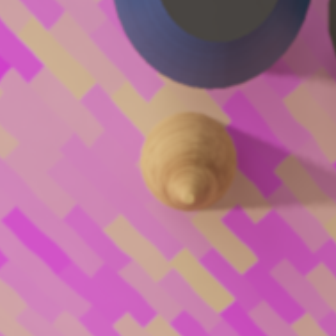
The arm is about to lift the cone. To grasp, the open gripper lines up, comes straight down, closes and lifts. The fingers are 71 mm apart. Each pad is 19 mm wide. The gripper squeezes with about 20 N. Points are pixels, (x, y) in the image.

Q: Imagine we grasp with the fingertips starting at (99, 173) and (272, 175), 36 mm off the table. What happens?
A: It's held firmly, and lifts cleanly.
